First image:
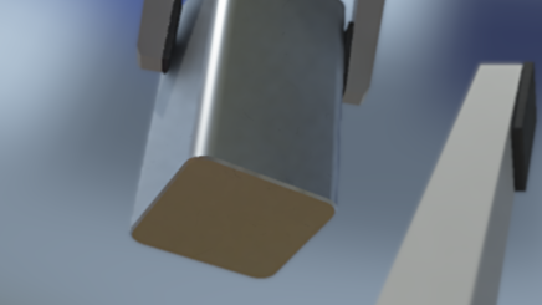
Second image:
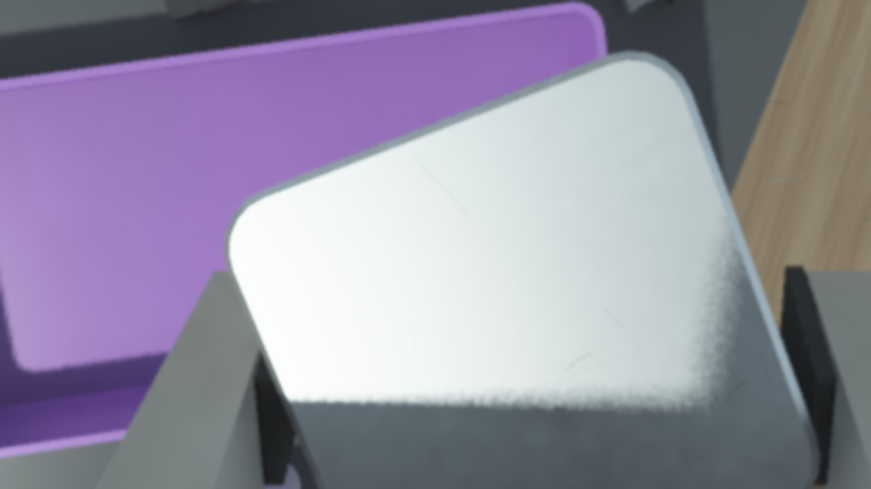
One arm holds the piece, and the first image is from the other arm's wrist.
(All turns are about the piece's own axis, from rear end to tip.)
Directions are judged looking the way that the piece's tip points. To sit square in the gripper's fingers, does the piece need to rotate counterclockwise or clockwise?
clockwise

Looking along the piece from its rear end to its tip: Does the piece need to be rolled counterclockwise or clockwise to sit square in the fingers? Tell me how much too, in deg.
clockwise, 21.0°

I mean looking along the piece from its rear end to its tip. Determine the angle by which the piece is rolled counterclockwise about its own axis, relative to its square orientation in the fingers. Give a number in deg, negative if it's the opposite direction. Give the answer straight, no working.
21.0

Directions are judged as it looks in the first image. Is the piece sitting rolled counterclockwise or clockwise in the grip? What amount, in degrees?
clockwise, 21.0°
